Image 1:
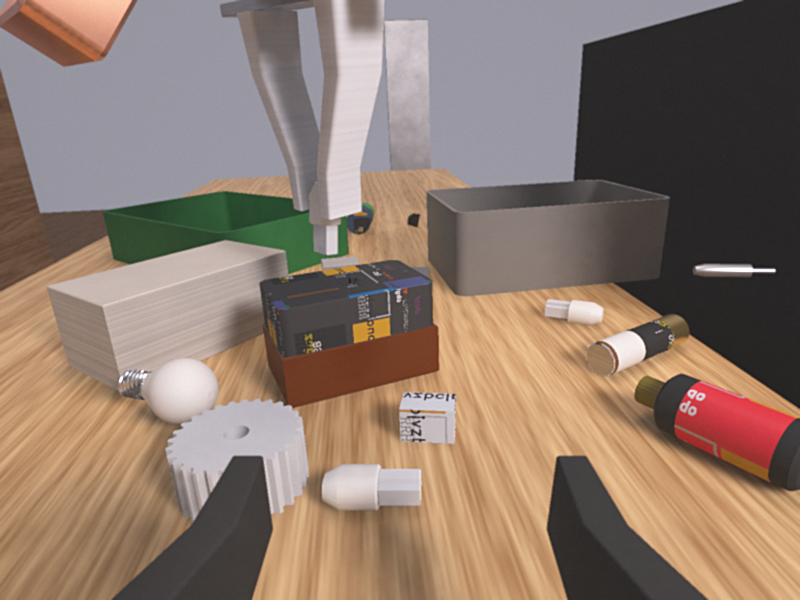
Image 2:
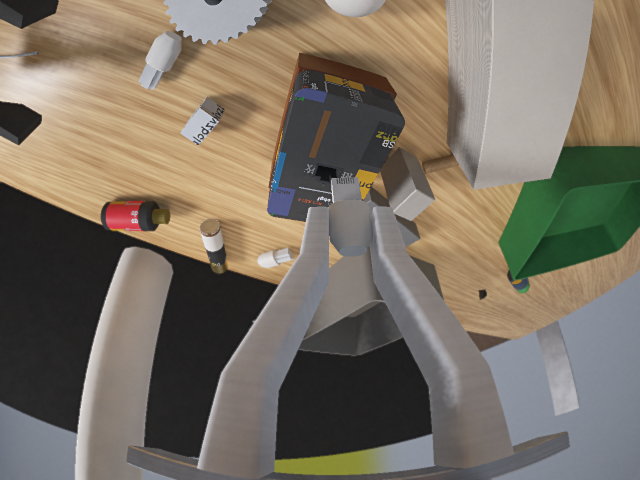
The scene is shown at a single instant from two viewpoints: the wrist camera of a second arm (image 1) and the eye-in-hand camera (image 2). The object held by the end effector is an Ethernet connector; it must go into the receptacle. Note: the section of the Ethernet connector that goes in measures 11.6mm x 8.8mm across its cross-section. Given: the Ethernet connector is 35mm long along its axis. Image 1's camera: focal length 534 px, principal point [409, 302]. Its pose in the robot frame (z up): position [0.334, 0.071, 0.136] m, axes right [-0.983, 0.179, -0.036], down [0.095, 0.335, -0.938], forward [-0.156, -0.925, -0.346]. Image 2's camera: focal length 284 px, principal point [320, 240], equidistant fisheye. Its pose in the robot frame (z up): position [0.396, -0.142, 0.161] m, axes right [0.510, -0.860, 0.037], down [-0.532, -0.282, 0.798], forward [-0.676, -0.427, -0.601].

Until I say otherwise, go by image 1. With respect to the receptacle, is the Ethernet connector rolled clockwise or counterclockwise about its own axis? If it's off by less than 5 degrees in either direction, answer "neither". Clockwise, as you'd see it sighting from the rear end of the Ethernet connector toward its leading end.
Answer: counterclockwise
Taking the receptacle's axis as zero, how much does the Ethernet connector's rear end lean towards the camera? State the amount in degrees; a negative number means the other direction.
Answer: -3
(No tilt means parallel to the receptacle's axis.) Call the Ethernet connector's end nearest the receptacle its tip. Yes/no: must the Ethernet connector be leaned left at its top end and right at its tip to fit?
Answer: yes
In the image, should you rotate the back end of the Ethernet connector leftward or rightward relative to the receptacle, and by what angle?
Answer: Leftward, 4°
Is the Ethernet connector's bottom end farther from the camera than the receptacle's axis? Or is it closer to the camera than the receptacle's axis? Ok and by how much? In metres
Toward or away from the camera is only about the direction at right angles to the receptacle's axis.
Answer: 0.002 m farther
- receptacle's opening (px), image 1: [346, 280]
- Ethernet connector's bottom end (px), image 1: [325, 252]
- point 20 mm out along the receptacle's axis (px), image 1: [343, 243]
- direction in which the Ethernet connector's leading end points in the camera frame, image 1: [-0.03, 0.96, 0.28]
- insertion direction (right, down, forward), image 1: [0.04, 0.94, 0.35]
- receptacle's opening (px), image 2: [328, 172]
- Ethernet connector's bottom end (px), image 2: [344, 182]
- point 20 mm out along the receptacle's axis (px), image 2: [330, 201]
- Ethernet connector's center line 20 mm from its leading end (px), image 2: [349, 218]
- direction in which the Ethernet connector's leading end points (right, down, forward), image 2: [-0.04, -0.85, 0.52]
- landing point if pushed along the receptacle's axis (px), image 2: [341, 161]
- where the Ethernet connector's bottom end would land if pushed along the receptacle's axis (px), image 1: [328, 281]
